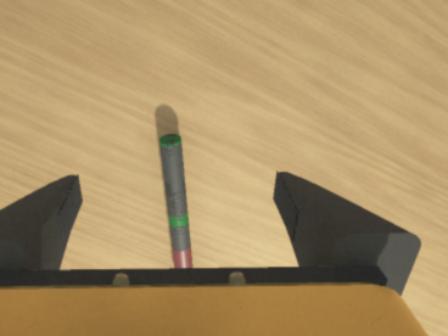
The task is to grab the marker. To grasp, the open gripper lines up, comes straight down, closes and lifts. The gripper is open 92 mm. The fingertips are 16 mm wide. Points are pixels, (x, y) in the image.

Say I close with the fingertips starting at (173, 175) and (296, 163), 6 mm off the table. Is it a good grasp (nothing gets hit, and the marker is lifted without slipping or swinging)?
No
